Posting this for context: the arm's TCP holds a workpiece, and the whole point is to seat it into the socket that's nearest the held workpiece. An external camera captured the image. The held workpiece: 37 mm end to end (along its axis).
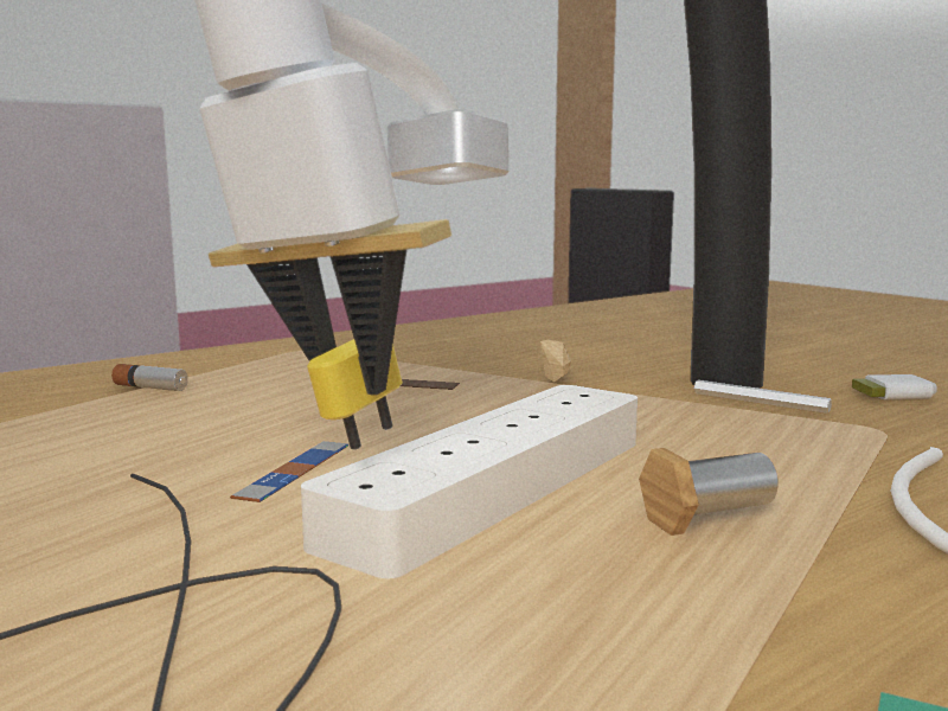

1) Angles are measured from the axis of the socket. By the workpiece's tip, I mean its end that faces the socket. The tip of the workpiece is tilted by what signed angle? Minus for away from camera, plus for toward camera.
-2.7°
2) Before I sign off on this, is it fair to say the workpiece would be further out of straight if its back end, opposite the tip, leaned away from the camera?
No
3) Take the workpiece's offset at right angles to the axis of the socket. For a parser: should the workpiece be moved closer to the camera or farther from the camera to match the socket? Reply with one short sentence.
It should be moved closer to the camera.
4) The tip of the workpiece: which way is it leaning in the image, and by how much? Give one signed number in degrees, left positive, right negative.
-11.9°
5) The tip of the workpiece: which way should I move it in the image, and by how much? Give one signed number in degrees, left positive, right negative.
11.9°
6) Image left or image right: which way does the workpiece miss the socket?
Image left
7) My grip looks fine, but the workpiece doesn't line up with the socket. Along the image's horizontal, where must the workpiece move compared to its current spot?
To the right of it.
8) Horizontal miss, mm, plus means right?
-3.5 mm
